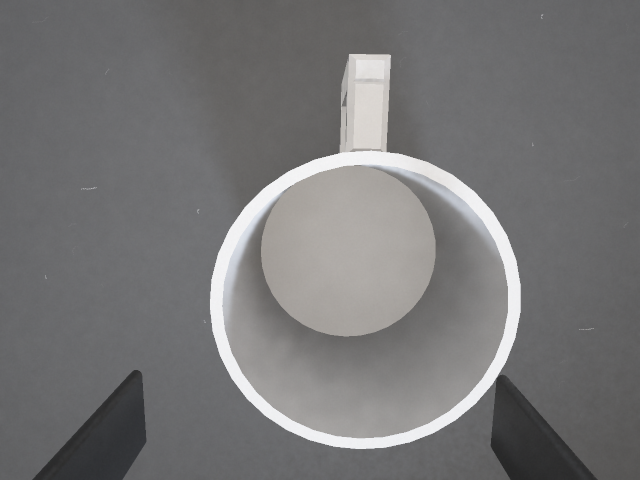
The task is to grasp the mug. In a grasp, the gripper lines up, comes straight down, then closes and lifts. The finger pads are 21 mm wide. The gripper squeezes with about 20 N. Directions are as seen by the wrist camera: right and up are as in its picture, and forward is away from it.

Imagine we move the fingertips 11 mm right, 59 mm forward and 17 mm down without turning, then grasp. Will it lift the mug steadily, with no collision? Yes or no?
No

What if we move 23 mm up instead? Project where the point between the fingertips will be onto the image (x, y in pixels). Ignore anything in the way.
[318, 319]

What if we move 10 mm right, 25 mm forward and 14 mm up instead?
[350, 335]

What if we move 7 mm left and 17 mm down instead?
[293, 475]

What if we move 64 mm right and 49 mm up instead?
[563, 222]

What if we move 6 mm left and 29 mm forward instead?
[301, 373]

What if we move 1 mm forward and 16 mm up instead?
[318, 347]

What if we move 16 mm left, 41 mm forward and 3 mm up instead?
[275, 354]
